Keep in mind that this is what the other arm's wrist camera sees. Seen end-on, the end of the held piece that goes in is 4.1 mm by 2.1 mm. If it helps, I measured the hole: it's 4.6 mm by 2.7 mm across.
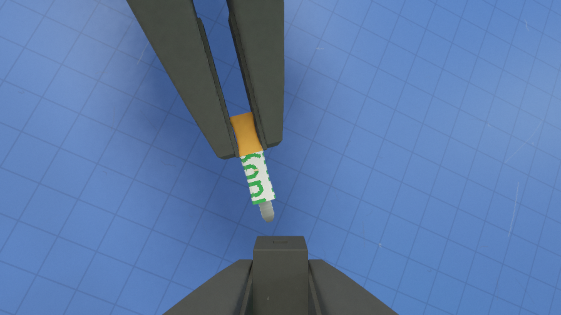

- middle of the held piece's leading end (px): (269, 221)
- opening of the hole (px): (280, 242)
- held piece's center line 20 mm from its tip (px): (253, 163)
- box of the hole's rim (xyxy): [273, 240, 287, 243]
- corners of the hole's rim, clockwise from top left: (273, 240), (287, 240), (287, 243), (273, 243)
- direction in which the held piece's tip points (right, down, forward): [0.26, 0.96, 0.06]
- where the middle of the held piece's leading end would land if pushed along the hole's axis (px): (269, 238)
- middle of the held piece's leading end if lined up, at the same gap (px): (280, 224)
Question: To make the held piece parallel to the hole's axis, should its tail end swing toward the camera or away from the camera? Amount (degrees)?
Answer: 2° away
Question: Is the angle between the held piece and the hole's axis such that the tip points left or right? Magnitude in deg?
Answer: 15° right
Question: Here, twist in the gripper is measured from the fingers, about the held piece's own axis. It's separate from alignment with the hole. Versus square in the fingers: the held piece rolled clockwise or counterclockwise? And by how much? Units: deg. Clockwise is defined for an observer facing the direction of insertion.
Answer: Unclear from this view: somewhere between 25° clockwise and 14° counterclockwise. A closer look or another angle would help.
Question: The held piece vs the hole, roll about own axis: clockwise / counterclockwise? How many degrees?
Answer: Unclear from this view: somewhere between 2° clockwise and 37° counterclockwise. I'd look again from closer, or from another side.
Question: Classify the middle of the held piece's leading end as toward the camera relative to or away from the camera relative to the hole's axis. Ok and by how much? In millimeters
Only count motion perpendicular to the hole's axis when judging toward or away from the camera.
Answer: 4 mm away
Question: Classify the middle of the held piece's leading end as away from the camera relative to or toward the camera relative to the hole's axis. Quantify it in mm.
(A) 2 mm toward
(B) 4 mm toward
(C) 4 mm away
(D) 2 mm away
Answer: C
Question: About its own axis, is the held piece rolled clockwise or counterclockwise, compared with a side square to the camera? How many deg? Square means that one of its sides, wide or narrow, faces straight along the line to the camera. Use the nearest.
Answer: Can't tell exactly from this view: probably between 5° clockwise and 34° counterclockwise. A closer look or another angle would help.
